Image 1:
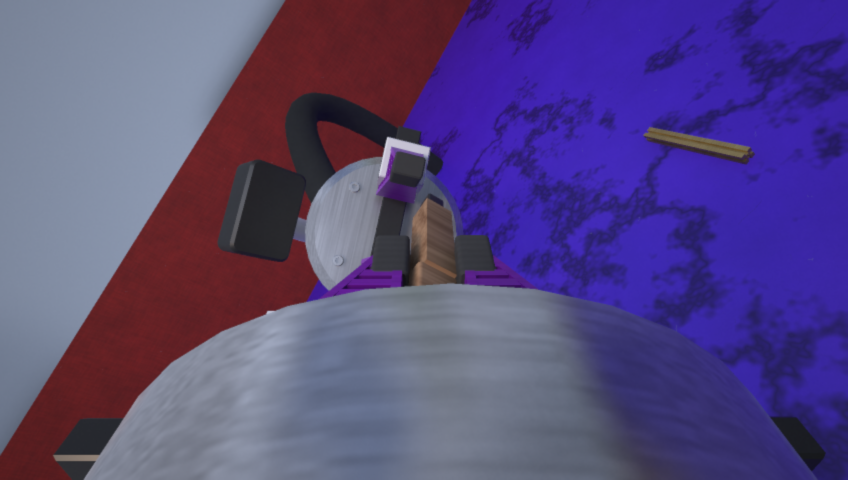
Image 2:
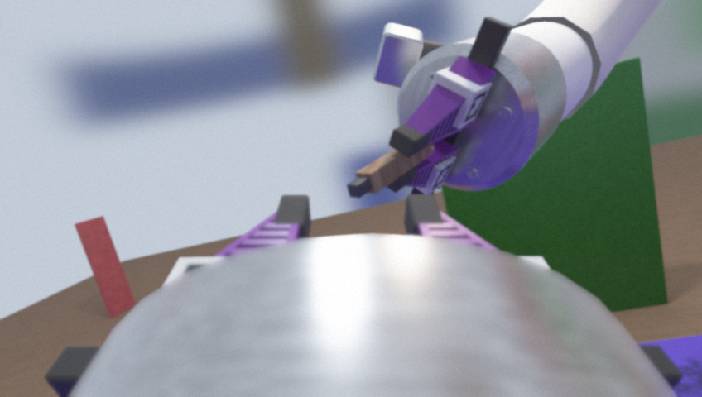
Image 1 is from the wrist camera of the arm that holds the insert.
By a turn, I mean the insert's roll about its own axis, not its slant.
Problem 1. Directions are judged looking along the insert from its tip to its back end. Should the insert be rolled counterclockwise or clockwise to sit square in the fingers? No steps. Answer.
clockwise
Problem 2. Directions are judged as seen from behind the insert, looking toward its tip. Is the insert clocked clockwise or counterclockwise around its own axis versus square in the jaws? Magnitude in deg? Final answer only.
clockwise, 32°
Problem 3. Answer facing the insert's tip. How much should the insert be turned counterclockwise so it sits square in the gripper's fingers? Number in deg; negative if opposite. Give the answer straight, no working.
-32
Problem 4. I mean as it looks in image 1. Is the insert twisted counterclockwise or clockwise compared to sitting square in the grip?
clockwise
